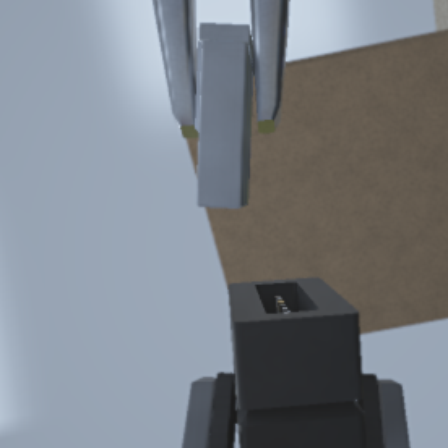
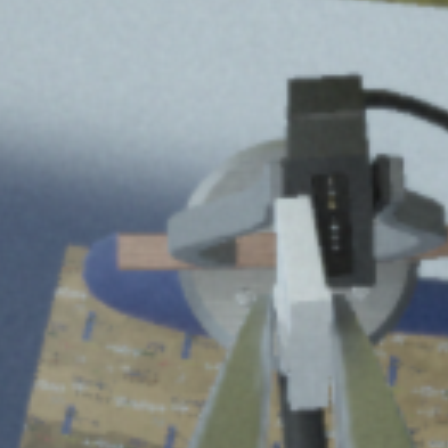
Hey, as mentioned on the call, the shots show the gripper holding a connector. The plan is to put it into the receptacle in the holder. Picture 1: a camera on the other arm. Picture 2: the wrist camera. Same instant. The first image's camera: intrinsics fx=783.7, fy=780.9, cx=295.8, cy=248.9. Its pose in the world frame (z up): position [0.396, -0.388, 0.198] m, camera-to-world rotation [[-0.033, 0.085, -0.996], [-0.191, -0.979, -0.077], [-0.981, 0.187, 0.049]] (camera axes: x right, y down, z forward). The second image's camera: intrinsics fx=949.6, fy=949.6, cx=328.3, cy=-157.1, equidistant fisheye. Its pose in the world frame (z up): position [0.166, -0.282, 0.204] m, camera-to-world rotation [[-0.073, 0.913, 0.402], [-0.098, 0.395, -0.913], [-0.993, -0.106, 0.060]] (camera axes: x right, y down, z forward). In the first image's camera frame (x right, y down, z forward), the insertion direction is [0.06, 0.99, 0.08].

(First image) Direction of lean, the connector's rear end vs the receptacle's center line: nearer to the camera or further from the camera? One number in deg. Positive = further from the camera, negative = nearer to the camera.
1
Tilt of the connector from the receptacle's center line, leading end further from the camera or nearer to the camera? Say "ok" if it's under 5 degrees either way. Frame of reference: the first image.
ok
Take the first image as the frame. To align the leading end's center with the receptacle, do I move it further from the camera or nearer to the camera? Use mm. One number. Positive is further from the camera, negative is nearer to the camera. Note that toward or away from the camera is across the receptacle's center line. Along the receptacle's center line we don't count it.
-7
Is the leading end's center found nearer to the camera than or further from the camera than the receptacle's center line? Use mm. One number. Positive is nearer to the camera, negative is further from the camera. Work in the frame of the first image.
-7
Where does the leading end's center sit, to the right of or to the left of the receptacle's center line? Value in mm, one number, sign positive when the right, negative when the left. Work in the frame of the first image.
-7
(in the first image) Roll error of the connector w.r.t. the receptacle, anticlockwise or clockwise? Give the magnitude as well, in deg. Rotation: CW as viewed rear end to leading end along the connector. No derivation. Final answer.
4 degrees clockwise
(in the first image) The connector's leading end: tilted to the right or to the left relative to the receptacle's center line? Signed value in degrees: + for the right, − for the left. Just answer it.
-6
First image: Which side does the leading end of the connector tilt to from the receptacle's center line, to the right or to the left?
Left
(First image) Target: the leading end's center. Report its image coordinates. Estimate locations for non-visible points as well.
(225, 206)
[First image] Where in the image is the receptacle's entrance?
(283, 295)
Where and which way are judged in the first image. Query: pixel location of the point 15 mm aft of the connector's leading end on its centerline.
(229, 98)
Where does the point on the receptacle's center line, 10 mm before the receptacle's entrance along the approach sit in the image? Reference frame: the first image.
(278, 220)
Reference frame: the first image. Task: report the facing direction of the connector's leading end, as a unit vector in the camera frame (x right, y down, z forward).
[-0.04, 1.00, 0.07]
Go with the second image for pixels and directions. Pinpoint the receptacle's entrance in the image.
(334, 227)
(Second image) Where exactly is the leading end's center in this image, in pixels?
(293, 253)
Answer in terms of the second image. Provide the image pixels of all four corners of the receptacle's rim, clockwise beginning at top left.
(310, 174), (347, 172), (355, 275), (321, 277)
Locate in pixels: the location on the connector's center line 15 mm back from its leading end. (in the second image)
(304, 322)
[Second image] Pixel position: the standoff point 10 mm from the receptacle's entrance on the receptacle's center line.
(336, 269)
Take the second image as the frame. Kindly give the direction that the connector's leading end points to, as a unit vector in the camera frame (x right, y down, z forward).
[-0.14, -0.39, 0.91]
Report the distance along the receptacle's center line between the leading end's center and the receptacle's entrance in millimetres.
12 mm
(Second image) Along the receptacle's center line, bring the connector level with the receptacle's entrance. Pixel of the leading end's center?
(293, 202)
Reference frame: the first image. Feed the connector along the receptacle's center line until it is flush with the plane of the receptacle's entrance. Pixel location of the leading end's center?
(231, 292)
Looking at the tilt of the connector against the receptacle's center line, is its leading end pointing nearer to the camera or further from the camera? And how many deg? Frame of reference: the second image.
1 degree further
